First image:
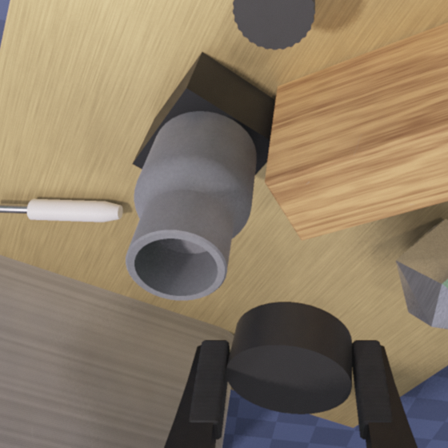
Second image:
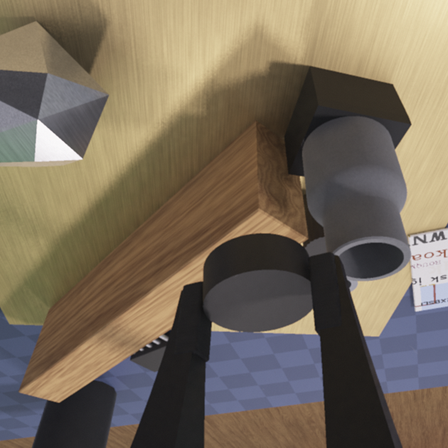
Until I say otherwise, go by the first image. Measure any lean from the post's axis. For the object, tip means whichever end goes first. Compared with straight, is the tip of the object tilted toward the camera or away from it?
The tip is tilted 3° toward the camera.
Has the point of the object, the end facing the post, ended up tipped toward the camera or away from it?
Toward the camera
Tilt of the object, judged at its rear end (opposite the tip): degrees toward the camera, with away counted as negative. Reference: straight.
-3°
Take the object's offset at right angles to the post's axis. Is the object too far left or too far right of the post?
right
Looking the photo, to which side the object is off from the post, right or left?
Right
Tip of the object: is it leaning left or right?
Right.
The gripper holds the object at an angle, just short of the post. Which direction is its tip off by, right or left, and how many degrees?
Right, 6 degrees
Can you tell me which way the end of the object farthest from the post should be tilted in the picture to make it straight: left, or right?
Right
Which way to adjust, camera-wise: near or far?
Near.
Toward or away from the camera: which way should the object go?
Toward the camera
